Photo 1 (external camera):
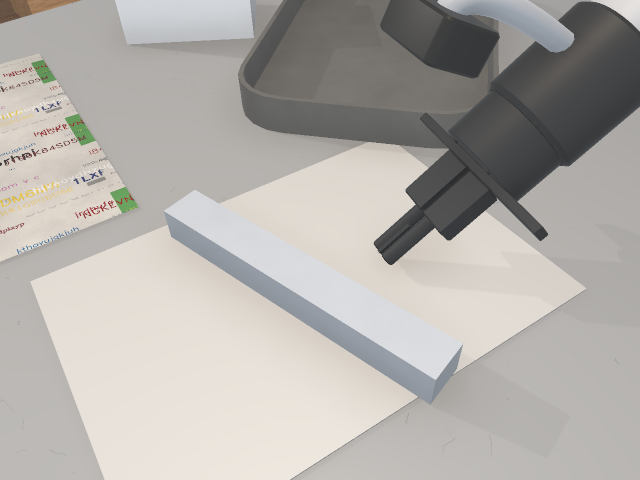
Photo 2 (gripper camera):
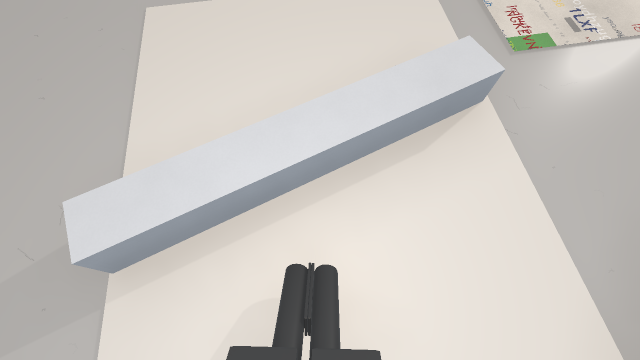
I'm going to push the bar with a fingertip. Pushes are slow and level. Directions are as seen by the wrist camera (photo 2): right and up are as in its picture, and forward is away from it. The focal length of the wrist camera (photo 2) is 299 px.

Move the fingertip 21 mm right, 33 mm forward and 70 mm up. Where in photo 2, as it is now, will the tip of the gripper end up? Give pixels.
[353, 118]

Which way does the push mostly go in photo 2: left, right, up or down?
up

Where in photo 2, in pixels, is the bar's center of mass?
[308, 143]

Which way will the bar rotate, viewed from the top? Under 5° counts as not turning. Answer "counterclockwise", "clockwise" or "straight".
counterclockwise
